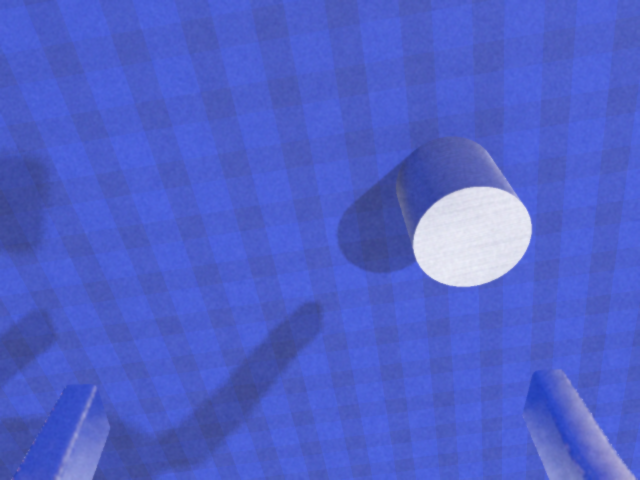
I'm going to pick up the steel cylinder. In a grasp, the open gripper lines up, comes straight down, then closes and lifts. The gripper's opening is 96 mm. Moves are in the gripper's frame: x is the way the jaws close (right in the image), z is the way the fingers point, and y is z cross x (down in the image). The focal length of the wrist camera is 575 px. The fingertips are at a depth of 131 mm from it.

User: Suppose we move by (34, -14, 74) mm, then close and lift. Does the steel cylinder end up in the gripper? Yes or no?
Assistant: Yes

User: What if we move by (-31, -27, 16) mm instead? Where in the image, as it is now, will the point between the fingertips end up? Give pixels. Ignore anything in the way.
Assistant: (177, 266)

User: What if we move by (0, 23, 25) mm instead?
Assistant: (316, 390)

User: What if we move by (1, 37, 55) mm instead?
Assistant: (316, 352)

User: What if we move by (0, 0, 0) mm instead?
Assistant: (317, 401)

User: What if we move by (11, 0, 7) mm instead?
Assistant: (364, 378)

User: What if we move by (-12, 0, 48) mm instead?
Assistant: (272, 279)

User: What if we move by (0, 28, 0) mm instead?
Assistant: (318, 478)

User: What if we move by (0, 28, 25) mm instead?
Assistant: (316, 403)
